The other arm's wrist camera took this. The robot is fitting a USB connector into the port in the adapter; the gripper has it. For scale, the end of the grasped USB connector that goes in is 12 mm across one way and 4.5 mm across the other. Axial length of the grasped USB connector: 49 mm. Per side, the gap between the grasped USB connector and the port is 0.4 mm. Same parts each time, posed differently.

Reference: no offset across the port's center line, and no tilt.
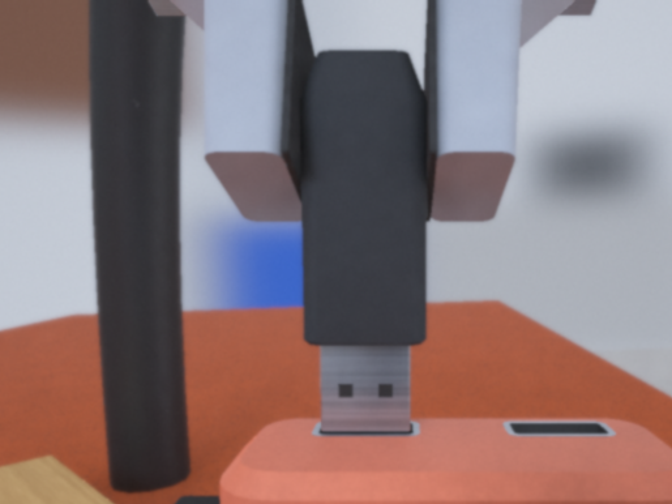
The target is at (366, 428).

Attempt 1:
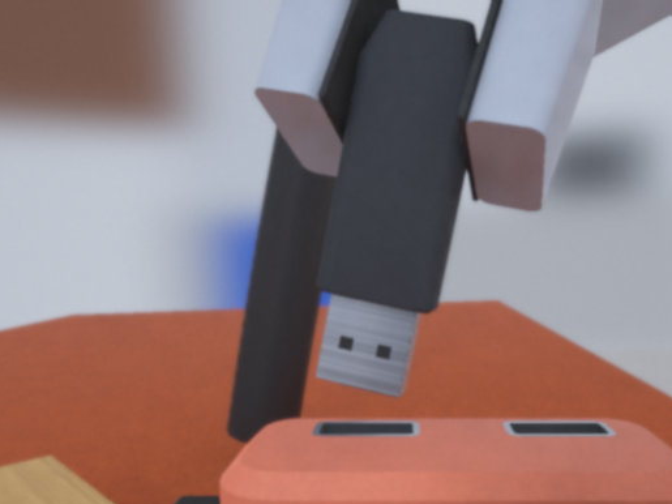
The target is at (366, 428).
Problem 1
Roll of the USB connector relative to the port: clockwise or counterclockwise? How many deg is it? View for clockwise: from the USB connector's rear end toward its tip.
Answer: Clockwise, 10°

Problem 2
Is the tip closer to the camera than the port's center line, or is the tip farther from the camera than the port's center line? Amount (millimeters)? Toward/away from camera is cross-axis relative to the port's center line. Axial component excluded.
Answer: Farther, 1.5 mm

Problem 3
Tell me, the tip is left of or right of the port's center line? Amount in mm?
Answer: Left, 0.8 mm

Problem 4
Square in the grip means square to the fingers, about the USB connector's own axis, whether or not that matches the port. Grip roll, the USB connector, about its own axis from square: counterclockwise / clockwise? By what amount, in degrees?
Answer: Counterclockwise, 5°

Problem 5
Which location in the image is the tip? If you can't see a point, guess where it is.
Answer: (360, 385)

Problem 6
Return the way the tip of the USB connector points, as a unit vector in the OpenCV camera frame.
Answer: [-0.20, 0.97, 0.11]

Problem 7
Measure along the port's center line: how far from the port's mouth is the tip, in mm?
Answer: 5.7 mm

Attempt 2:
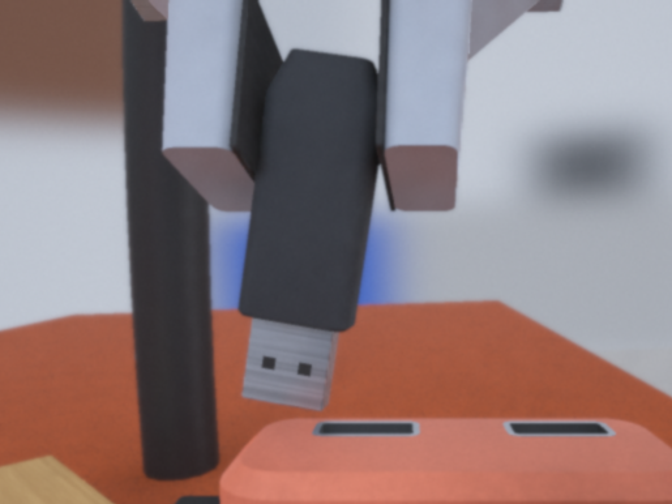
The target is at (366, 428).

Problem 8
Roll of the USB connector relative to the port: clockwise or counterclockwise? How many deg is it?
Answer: Clockwise, 6°

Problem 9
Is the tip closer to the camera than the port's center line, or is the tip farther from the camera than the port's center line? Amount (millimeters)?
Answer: Farther, 7.9 mm

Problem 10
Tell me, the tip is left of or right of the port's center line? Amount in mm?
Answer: Left, 11.4 mm

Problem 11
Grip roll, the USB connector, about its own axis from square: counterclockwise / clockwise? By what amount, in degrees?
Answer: Clockwise, 2°

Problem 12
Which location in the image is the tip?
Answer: (285, 401)

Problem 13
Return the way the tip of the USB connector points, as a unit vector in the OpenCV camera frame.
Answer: [-0.16, 0.98, 0.10]

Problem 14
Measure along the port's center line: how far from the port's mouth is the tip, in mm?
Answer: 2.2 mm

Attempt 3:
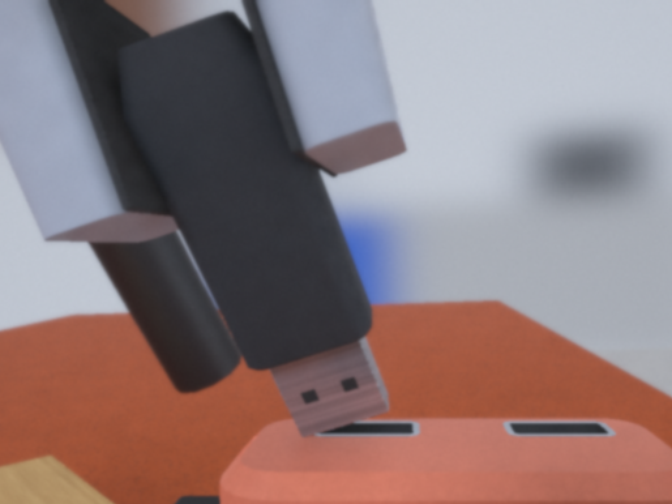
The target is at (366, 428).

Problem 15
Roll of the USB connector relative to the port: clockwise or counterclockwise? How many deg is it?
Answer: 0°

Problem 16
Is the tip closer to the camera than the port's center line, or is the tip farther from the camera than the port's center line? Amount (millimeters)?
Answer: Closer, 2.7 mm

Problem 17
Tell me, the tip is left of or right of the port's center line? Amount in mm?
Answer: Left, 2.8 mm

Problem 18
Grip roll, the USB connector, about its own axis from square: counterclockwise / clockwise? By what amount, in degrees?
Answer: 0°

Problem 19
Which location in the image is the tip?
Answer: (346, 416)

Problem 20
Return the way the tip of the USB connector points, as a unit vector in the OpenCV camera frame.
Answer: [0.31, 0.86, 0.41]

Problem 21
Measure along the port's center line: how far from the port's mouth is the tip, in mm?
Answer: 2.5 mm

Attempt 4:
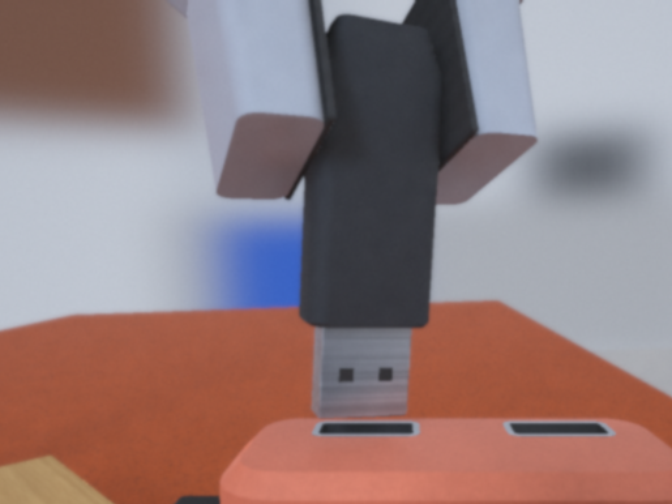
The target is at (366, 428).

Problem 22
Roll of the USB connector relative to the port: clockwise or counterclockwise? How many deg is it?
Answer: Counterclockwise, 21°

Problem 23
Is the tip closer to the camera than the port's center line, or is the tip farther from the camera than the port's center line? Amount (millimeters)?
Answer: Closer, 2.5 mm

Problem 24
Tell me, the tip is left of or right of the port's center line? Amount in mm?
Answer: Left, 1.0 mm

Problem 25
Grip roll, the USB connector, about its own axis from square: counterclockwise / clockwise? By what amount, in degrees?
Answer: Clockwise, 4°

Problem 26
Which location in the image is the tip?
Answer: (359, 413)

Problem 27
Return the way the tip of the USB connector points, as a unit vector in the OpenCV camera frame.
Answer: [-0.06, 0.99, 0.11]

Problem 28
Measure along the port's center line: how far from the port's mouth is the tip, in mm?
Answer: 2.9 mm

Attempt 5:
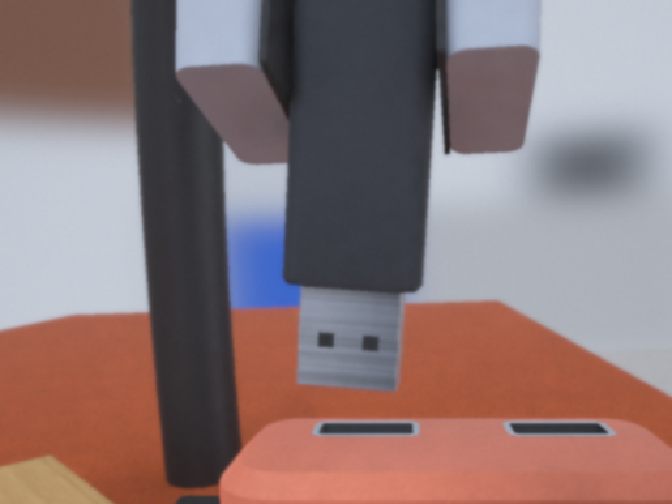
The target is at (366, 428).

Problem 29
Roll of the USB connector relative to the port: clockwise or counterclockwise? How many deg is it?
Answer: Clockwise, 5°

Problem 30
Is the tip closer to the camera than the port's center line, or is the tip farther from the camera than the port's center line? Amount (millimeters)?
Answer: Closer, 8.9 mm

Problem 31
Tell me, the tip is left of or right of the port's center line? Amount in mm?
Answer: Left, 2.3 mm

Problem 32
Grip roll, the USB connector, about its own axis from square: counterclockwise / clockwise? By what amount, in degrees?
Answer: 0°

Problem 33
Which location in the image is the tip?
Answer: (348, 385)

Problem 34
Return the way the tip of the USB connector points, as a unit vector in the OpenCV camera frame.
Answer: [-0.06, 0.99, 0.11]

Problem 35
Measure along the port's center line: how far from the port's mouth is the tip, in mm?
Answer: 8.1 mm

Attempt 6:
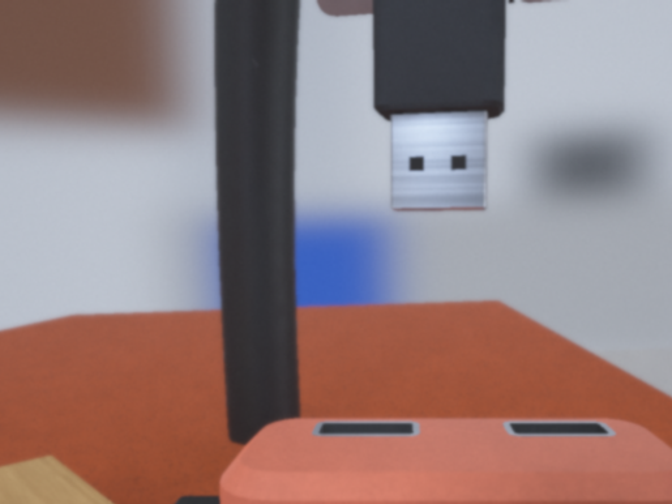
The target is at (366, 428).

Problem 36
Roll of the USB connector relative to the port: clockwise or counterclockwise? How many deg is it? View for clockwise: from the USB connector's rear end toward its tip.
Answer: Clockwise, 10°

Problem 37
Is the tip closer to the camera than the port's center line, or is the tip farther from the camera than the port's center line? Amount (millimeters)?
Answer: Closer, 2.3 mm

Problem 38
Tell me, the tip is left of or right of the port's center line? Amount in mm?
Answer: Right, 9.7 mm

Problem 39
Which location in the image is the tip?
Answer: (439, 210)

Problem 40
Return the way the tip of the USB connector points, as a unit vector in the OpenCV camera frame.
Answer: [0.00, 0.99, 0.10]

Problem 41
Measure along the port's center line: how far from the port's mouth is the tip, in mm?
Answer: 29.5 mm
